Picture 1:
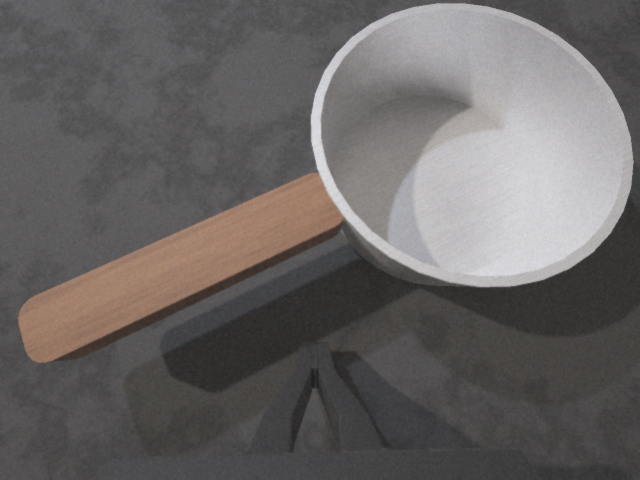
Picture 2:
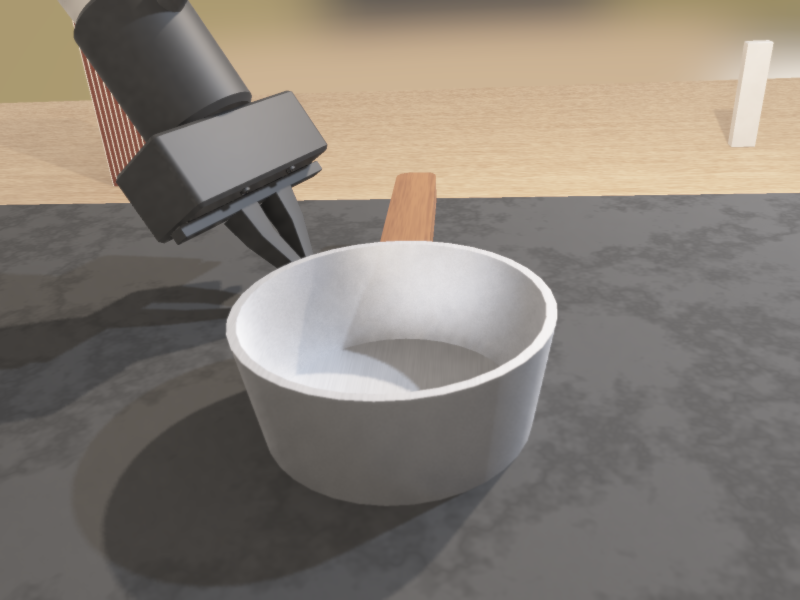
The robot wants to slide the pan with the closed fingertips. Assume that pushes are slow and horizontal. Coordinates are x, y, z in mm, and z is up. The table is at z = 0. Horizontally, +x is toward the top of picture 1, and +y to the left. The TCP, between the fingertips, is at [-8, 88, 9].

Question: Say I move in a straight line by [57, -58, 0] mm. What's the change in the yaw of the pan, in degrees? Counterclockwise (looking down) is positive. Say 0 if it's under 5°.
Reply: 24
